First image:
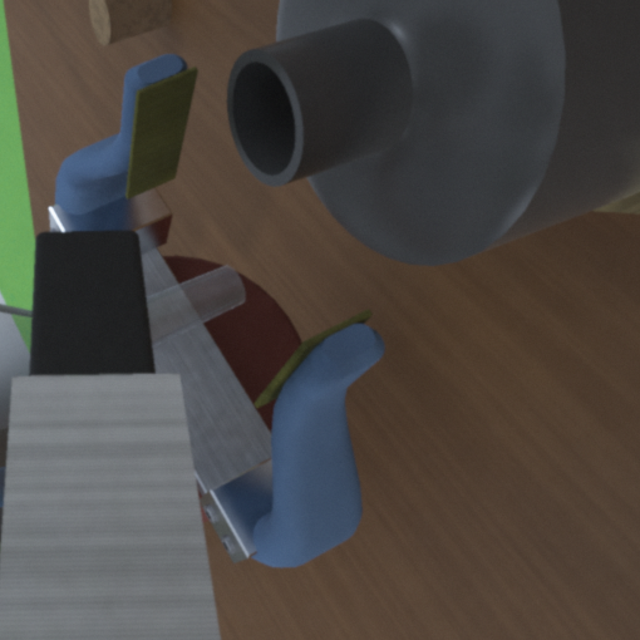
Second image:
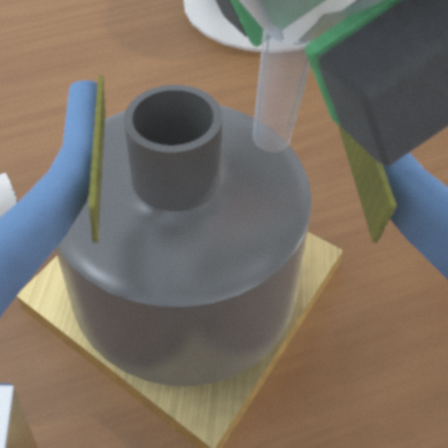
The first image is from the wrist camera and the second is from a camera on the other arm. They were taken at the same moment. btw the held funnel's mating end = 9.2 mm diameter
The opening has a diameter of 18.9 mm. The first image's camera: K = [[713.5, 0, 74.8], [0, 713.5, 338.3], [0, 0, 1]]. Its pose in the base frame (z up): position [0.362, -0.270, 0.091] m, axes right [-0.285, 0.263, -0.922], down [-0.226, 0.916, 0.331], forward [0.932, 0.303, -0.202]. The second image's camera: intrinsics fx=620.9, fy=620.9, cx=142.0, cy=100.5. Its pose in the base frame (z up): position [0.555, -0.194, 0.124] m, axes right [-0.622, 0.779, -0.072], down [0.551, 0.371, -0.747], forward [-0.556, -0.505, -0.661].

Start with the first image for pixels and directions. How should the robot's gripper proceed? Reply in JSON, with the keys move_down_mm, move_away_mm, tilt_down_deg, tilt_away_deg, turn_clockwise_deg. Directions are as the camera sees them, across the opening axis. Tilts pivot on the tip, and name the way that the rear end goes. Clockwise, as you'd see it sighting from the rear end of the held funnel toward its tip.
{"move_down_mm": -25.3, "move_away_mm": -7.8, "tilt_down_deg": -4, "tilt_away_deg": -2, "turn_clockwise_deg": 0}
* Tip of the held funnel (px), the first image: (234, 284)
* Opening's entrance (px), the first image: (262, 120)
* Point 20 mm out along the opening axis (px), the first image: (154, 153)
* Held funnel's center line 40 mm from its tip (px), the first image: (30, 375)
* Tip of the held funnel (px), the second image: (271, 137)
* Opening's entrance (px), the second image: (172, 116)
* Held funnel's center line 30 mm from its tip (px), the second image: (294, 16)
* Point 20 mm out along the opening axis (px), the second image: (168, 46)
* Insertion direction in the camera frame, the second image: [0.07, 0.75, 0.66]
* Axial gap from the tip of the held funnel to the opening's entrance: 9.9 mm
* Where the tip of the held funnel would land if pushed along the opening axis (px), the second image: (268, 171)
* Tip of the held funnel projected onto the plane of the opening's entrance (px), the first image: (281, 267)
